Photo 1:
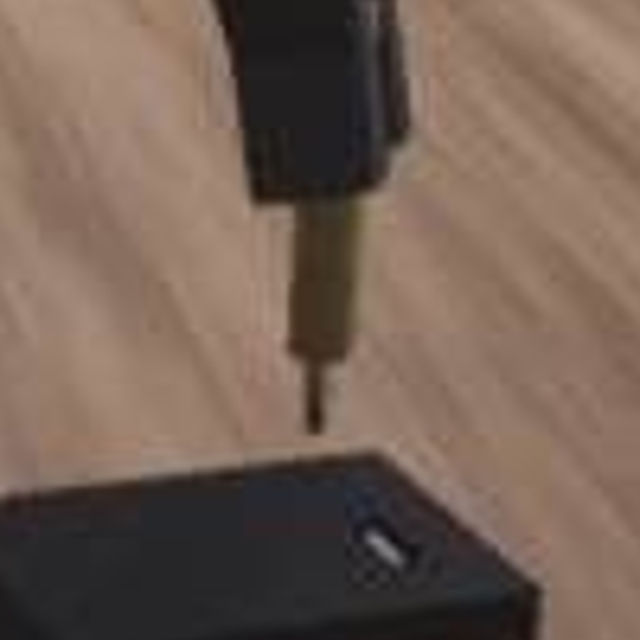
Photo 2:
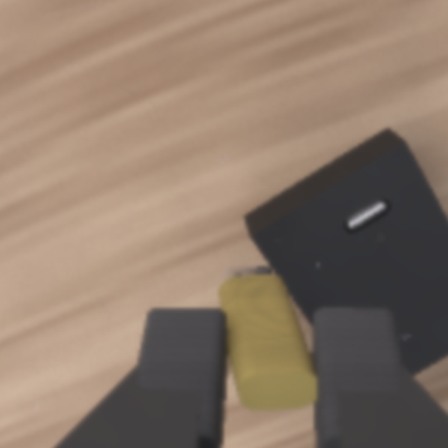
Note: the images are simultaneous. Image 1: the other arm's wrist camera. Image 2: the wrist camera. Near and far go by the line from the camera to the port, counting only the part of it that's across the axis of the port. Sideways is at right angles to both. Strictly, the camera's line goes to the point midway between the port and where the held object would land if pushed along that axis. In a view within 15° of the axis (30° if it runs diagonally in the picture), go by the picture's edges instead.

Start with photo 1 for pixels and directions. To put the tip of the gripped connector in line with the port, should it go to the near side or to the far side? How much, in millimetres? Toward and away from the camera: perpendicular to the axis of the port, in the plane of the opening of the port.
21.4 mm to the near side

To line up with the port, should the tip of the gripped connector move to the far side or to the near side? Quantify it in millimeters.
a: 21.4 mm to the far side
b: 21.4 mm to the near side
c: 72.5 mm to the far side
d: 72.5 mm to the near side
b

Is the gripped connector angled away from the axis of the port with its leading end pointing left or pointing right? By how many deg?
0°

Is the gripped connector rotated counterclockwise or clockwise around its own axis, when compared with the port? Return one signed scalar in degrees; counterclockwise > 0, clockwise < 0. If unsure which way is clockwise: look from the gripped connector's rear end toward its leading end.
-32

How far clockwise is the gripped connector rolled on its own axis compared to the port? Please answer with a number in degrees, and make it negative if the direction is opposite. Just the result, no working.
32

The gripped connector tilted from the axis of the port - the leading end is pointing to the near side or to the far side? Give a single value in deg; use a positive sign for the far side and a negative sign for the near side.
0

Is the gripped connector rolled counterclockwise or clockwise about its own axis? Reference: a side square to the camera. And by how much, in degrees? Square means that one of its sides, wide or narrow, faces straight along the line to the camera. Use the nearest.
Can't tell exactly from this view: somewhere between 14° clockwise and 19° counterclockwise. A closer look or another angle would help.
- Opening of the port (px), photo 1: (389, 542)
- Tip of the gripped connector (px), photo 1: (316, 419)
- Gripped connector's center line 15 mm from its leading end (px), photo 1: (327, 259)
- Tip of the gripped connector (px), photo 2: (247, 273)
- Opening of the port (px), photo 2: (367, 216)
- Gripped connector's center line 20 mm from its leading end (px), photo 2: (261, 327)
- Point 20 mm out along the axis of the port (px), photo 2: (401, 261)
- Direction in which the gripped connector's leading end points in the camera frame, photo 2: [-0.11, -0.52, 0.85]
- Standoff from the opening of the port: 2.0 mm
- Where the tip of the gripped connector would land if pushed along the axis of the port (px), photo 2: (246, 268)
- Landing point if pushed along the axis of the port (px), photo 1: (315, 439)
